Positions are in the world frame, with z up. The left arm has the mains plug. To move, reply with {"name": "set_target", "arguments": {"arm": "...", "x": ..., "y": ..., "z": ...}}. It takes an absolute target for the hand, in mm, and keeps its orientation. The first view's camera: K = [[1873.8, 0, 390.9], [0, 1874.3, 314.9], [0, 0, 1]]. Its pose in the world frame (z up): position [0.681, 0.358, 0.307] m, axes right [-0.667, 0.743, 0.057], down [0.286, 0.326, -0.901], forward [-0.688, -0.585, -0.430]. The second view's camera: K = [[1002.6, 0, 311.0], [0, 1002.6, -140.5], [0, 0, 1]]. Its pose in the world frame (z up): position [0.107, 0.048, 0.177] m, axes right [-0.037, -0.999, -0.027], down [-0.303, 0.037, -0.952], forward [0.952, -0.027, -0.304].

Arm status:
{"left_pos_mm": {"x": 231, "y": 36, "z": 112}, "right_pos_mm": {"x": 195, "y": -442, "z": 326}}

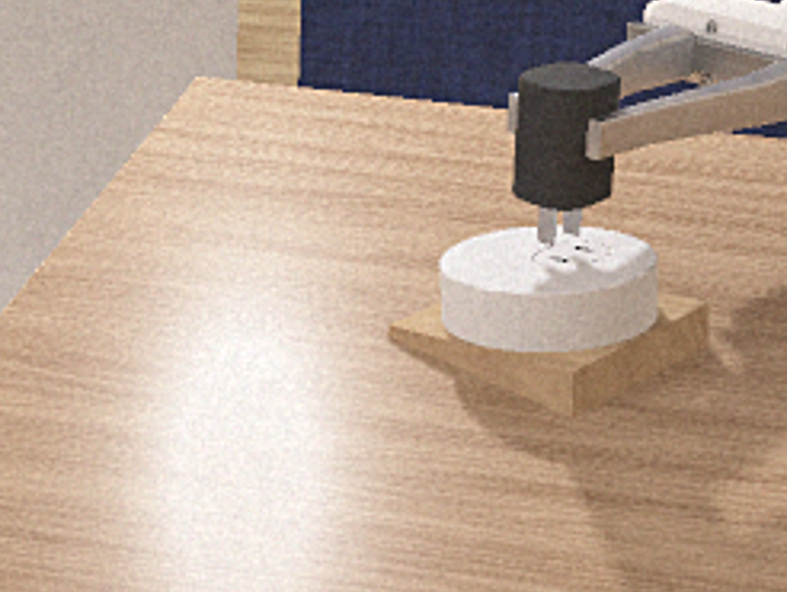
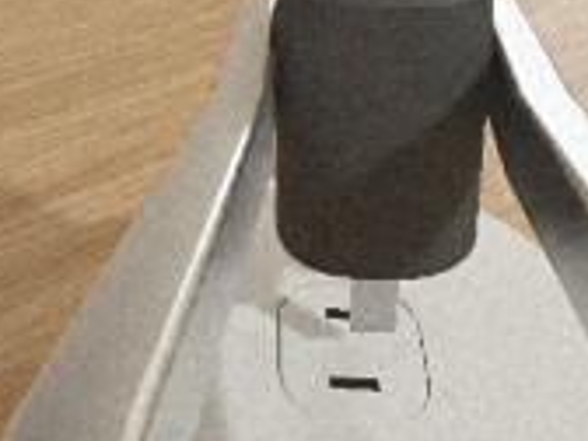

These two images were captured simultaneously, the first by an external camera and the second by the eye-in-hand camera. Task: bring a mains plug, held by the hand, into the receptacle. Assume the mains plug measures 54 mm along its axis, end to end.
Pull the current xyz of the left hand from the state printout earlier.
{"x": 231, "y": 36, "z": 112}

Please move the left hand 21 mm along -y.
{"name": "set_target", "arguments": {"arm": "left", "x": 231, "y": 15, "z": 112}}

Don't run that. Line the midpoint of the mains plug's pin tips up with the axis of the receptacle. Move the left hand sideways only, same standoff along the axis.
{"name": "set_target", "arguments": {"arm": "left", "x": 227, "y": 38, "z": 112}}
